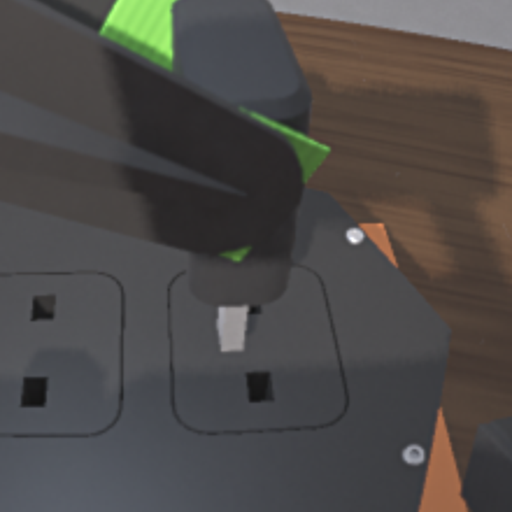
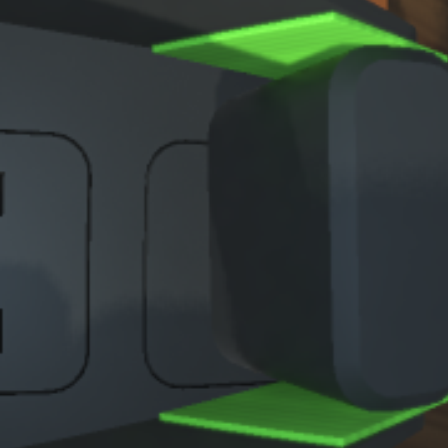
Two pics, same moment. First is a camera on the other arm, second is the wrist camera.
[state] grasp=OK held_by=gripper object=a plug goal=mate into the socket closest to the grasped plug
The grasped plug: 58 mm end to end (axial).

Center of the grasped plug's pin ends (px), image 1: (222, 296)

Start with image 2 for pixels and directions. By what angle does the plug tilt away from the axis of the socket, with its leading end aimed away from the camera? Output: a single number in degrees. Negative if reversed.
0

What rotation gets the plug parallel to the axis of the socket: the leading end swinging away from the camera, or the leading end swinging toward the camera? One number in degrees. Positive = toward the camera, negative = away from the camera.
0
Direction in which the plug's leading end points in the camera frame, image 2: [-0.51, 0.01, 0.86]

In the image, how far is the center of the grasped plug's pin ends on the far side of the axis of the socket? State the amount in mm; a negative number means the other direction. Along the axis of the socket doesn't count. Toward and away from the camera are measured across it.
-6

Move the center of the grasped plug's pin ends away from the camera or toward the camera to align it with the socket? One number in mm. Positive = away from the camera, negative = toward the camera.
6
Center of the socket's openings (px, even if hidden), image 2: (237, 265)
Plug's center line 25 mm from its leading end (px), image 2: (282, 230)
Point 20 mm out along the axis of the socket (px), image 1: (263, 274)
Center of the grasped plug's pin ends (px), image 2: (220, 231)
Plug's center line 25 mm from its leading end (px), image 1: (229, 201)

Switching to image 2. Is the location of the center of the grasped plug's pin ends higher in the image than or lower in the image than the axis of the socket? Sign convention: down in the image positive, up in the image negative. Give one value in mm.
-6

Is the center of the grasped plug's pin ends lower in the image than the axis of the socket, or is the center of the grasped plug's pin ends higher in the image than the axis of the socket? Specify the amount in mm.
6 mm higher
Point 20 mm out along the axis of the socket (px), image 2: (284, 268)
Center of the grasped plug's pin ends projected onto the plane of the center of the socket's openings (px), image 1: (220, 322)

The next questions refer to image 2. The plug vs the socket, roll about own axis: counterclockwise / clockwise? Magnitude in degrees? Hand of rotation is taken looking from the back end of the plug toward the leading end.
2° counterclockwise
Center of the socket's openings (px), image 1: (254, 342)
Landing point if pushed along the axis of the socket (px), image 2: (204, 231)

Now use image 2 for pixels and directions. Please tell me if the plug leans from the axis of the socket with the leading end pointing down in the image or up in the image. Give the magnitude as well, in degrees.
0°
